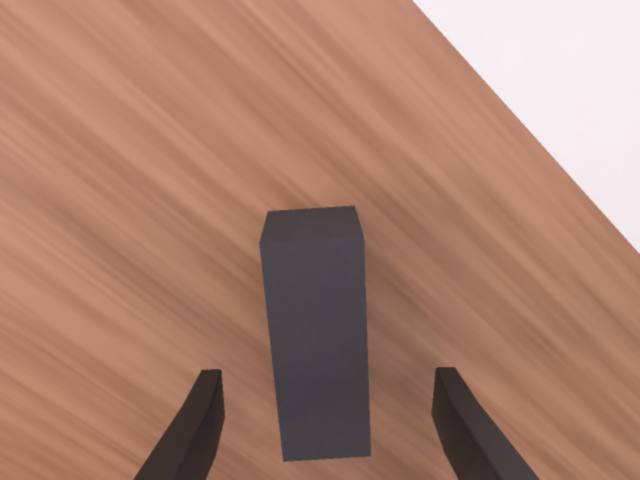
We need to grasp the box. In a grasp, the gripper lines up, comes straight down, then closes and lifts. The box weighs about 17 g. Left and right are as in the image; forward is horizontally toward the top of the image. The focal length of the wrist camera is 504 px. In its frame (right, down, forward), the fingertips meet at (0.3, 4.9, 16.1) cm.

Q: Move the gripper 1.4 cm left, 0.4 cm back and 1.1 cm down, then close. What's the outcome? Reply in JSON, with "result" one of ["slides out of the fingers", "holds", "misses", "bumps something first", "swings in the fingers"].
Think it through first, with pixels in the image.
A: Open fingertips: (186, 385) and (382, 383)
Their height above the table: 1.6 cm
Way in: clear.
The fingers overlap it by 1.4 cm from their tips.
Width at the pads: 3.0 cm
Once gripped, the pads press on it about 5° from head-on.
Weight: about 17 g
Center of mass: (319, 332), 2.0 cm horizontally from the middle of where it's gripped
The pads can hold that.
Answer: {"result": "holds"}

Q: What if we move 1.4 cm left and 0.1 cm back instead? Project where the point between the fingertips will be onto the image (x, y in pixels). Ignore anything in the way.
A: (283, 395)

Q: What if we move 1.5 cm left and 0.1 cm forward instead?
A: (282, 390)
